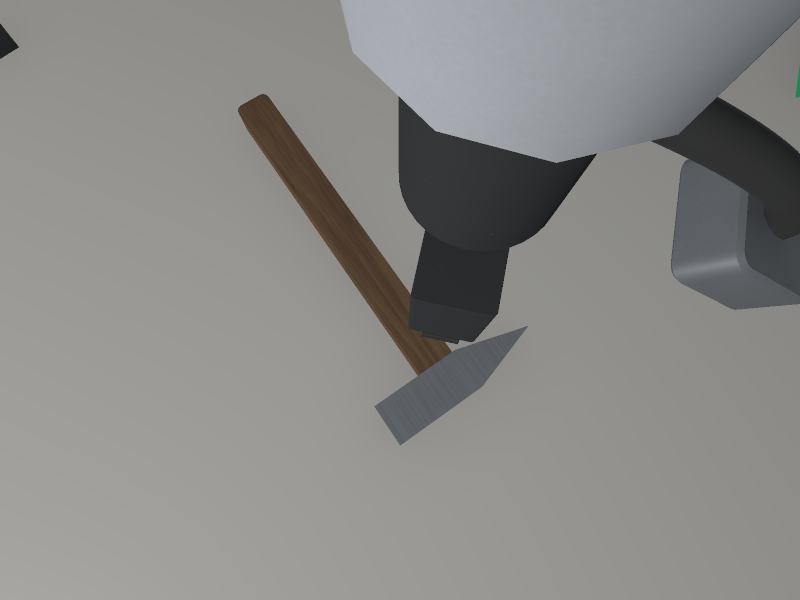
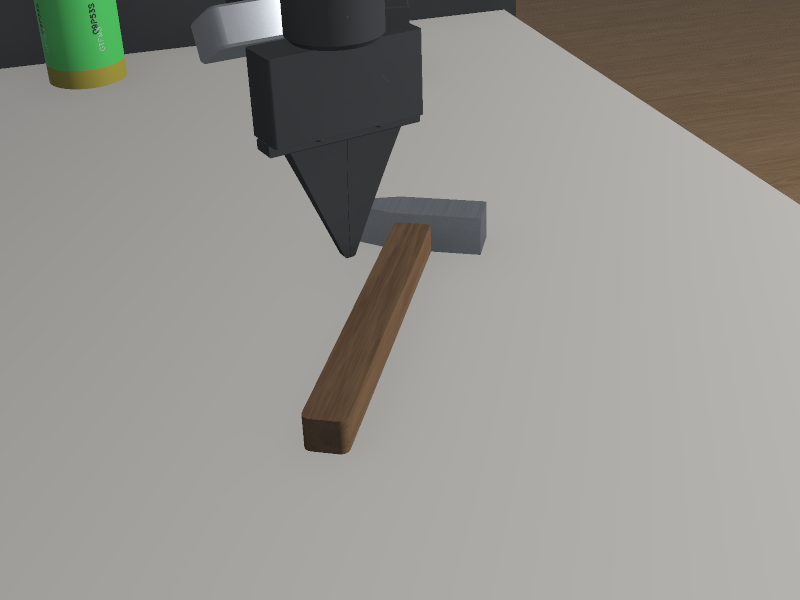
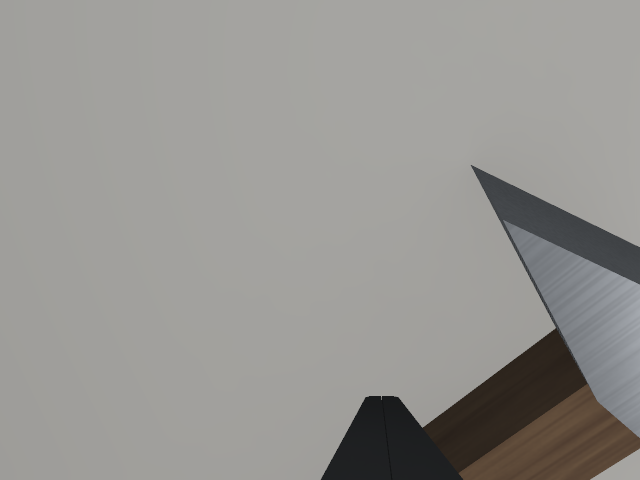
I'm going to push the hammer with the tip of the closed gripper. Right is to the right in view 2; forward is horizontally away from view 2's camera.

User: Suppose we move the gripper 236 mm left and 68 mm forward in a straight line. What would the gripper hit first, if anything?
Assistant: Nothing
